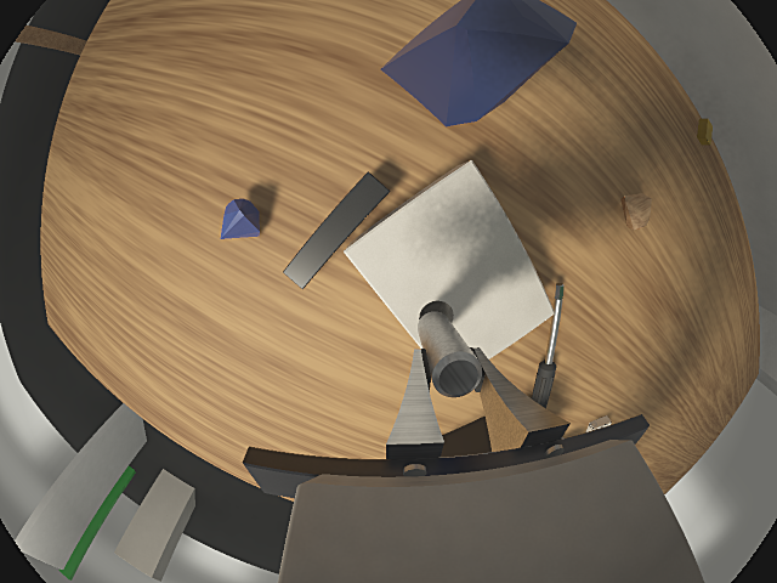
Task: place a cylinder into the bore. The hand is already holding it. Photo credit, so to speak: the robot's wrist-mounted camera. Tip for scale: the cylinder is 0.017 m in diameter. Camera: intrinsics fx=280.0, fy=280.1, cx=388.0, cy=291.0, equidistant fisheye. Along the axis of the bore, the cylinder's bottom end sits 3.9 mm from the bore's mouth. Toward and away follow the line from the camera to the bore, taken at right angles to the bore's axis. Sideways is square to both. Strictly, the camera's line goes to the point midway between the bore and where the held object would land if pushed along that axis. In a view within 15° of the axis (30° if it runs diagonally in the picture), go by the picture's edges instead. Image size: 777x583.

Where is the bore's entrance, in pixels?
(436, 317)
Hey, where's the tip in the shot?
(433, 326)
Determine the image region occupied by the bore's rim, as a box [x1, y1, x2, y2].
[419, 300, 453, 332]
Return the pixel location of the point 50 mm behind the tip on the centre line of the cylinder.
(453, 366)
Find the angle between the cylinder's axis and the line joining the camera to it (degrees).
19°
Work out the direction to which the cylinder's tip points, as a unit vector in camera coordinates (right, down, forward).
[0.01, -0.16, 0.99]
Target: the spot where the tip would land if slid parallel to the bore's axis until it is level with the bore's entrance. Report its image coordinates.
(432, 323)
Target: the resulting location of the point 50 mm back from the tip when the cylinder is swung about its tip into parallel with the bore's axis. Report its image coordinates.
(451, 387)
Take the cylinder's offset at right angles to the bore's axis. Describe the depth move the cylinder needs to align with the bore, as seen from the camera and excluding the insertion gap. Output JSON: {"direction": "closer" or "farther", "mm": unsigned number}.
{"direction": "closer", "mm": 2.5}
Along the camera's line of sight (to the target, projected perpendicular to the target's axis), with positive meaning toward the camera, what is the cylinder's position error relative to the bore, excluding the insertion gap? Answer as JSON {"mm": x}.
{"mm": -2.5}
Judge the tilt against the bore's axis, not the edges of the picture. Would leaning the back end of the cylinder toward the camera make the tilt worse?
Yes
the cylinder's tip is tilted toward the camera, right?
no
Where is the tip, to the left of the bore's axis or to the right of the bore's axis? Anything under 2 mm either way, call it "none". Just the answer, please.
left
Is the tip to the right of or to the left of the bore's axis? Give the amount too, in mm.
left, 3.2 mm
